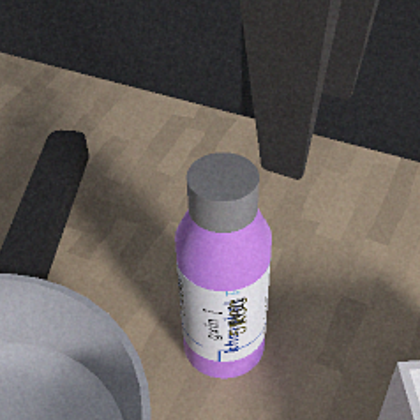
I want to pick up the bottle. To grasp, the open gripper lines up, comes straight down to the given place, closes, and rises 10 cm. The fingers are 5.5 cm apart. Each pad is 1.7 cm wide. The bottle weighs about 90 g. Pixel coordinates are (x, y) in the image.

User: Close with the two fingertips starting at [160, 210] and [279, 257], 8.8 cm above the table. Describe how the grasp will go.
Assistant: It's held firmly, and lifts cleanly.
